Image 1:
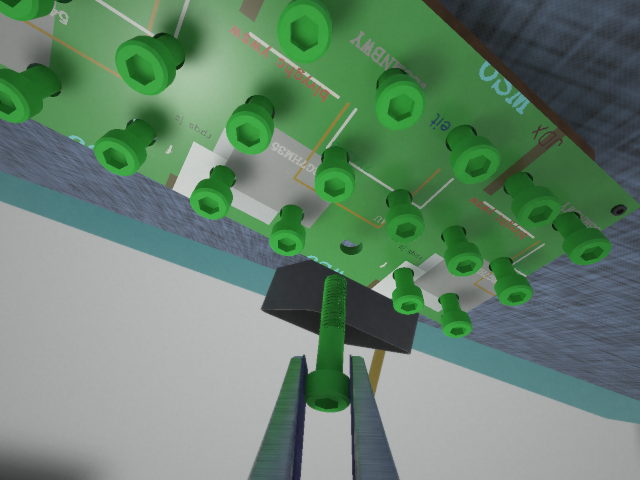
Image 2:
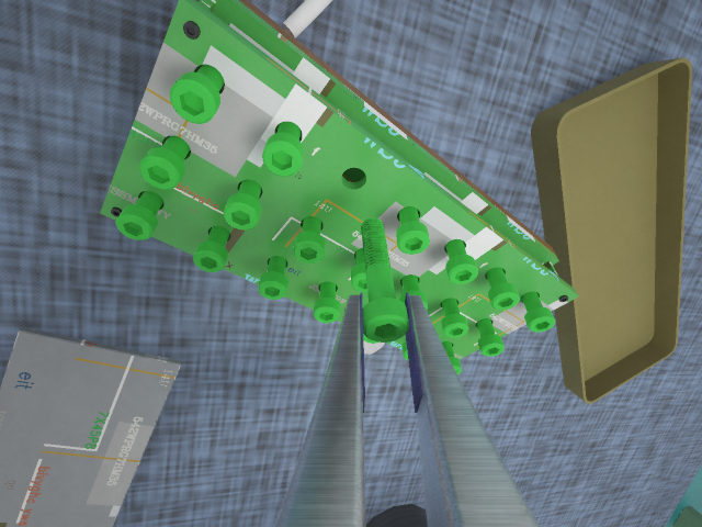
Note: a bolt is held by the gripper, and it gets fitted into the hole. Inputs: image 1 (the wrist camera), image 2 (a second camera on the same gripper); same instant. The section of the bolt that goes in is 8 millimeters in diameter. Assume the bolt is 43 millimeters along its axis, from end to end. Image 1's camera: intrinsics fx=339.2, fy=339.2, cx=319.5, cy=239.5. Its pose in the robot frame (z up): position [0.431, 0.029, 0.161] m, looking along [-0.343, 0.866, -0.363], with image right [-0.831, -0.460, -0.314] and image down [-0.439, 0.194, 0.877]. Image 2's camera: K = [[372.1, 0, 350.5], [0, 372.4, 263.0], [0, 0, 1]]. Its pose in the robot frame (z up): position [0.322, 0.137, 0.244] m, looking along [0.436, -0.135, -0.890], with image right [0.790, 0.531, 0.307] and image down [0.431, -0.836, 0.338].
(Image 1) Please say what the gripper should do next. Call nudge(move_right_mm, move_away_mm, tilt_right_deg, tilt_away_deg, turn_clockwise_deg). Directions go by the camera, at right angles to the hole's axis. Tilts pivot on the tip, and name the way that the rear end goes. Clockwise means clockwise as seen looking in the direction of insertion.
nudge(6.2, 4.2, 3, 0, 0)
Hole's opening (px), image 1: (351, 246)
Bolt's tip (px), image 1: (335, 281)
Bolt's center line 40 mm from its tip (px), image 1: (327, 392)
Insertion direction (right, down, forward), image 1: [0.04, -0.66, 0.75]
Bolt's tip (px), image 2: (372, 226)
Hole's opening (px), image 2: (353, 178)
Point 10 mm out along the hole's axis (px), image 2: (354, 194)
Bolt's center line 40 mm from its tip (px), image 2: (385, 321)
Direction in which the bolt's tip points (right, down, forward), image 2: [-0.05, -0.71, 0.70]
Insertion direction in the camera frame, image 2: [0.00, -0.71, 0.70]
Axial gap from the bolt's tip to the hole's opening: 22.8 mm
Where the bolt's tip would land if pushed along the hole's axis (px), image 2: (369, 188)
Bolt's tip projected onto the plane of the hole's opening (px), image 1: (336, 239)
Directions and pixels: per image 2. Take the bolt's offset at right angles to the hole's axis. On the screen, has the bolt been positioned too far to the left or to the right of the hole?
It has been positioned too far to the right.
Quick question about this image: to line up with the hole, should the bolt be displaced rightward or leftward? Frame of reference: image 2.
It should be displaced leftward.
